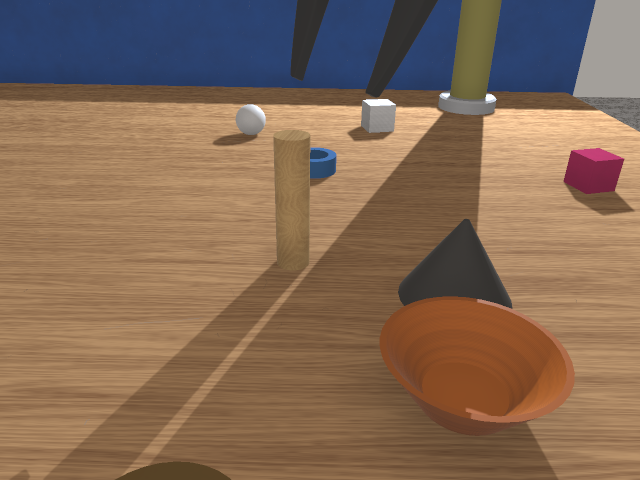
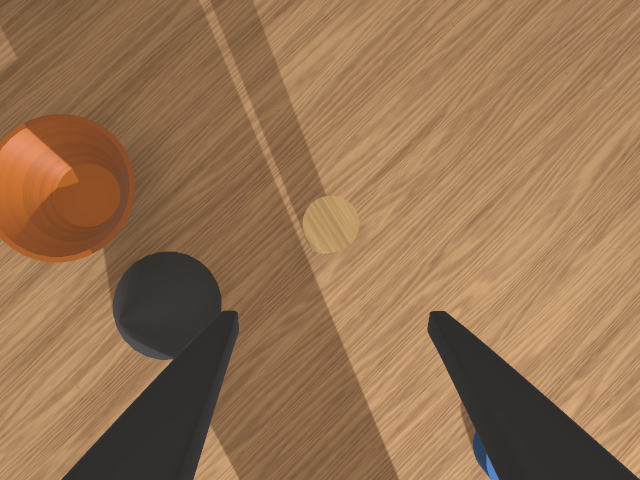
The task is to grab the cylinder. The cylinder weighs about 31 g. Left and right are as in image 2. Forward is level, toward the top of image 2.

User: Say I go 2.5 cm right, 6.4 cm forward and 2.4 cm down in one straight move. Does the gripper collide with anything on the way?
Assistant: No.
